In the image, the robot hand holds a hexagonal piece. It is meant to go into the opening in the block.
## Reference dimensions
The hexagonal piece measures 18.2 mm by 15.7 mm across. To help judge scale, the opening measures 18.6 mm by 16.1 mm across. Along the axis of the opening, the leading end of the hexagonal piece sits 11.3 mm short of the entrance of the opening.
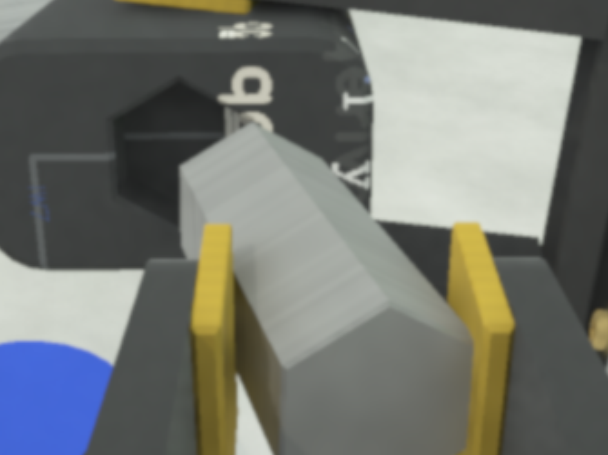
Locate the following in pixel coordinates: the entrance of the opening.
[182, 159]
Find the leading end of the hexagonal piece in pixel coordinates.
[250, 200]
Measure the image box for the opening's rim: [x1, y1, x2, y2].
[112, 87, 250, 229]
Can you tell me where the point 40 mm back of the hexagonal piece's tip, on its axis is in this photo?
[359, 374]
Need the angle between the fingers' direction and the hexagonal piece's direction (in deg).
15°
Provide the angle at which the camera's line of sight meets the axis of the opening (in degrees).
17°
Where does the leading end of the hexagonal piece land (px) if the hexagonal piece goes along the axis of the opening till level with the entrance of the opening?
[253, 171]
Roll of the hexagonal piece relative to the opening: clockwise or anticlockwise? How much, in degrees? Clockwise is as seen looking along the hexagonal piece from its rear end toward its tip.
clockwise, 2°
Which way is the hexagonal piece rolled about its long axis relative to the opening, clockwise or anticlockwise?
clockwise
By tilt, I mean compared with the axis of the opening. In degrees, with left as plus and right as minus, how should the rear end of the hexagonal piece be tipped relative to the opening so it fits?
+15°
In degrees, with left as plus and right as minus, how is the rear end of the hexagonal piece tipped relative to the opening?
-15°
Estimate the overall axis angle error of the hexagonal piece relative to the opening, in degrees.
15°
